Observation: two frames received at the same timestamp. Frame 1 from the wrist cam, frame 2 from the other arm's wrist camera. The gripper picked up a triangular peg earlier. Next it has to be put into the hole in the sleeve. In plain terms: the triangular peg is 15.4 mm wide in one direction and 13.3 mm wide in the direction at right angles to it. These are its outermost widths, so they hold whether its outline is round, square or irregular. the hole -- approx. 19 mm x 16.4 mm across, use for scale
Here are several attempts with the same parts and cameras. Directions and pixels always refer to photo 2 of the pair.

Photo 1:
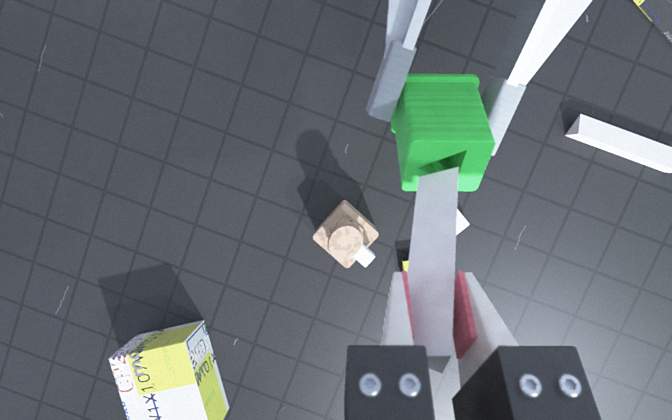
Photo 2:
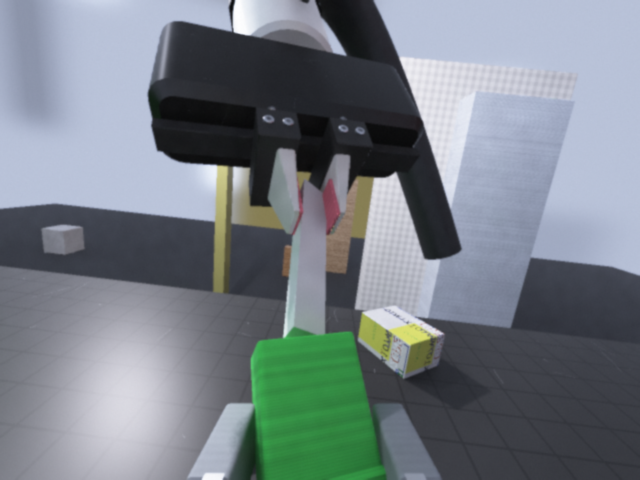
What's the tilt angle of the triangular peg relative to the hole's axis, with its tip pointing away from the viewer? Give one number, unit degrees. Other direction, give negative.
-3
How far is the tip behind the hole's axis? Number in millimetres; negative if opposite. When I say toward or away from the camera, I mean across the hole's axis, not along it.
2
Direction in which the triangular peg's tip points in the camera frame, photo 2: [-0.03, 0.83, -0.55]

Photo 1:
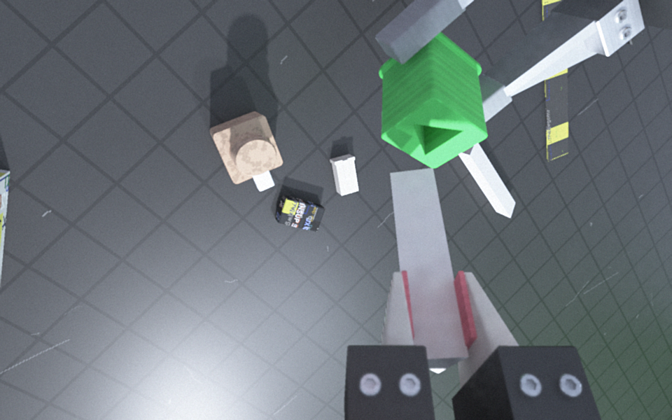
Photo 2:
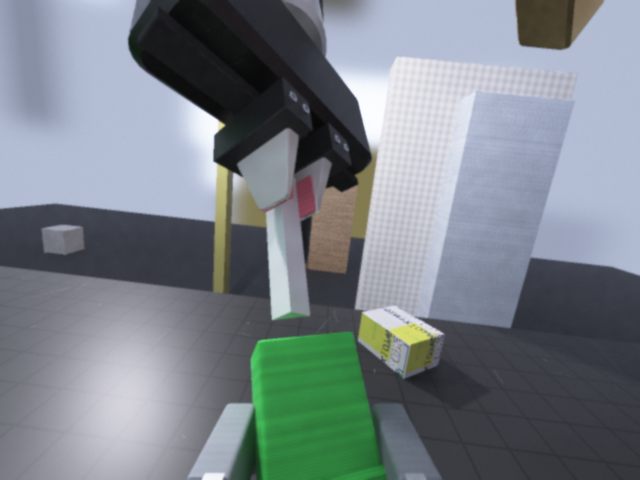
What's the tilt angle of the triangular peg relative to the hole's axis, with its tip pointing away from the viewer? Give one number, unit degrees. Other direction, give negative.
7
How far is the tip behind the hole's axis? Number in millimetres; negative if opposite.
11
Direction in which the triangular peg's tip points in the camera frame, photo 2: [0.11, 0.91, -0.39]

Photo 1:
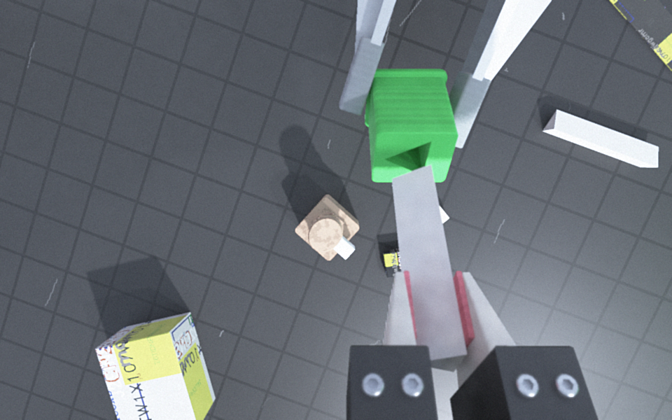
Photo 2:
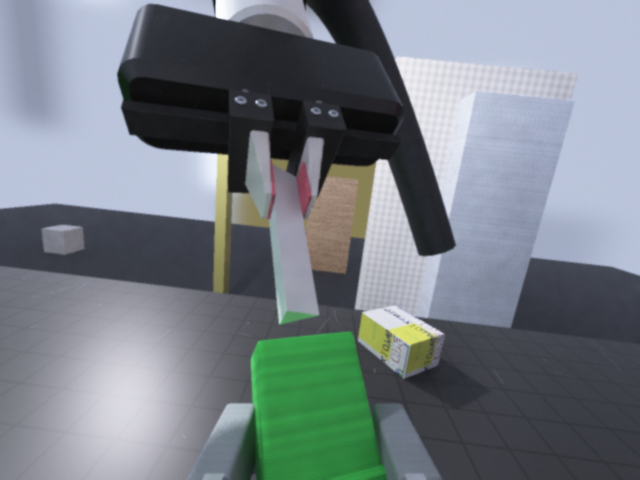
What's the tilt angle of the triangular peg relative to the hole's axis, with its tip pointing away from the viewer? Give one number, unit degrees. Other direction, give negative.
0
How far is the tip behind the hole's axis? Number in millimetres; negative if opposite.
0
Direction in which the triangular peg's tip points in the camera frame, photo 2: [0.16, 0.85, -0.50]

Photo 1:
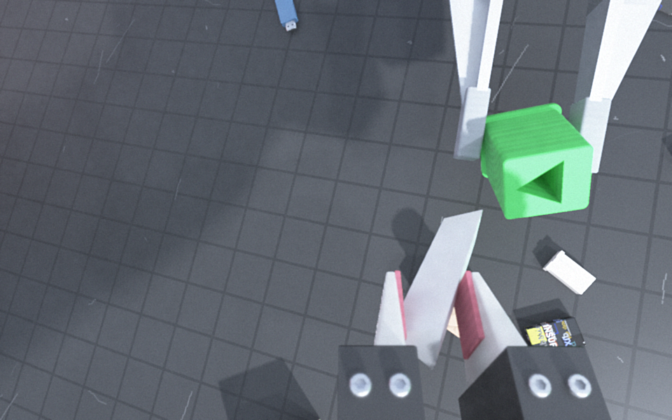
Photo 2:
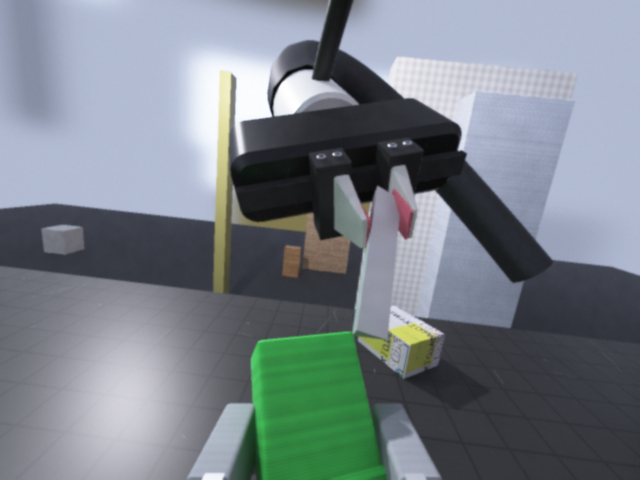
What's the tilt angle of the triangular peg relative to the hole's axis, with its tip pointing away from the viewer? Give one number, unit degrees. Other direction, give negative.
3
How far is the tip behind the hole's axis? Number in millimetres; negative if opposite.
20
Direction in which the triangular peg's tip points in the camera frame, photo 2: [-0.21, 0.89, -0.42]

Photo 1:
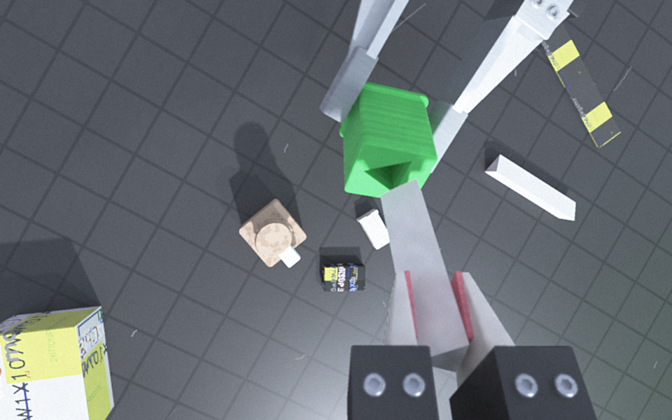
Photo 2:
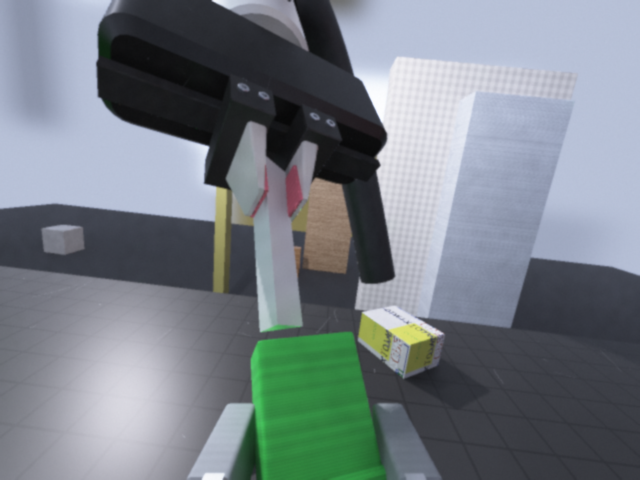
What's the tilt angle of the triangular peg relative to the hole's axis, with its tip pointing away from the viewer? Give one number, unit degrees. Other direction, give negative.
8
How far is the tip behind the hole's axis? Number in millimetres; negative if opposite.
0
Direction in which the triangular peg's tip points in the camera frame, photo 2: [0.13, 0.92, -0.38]
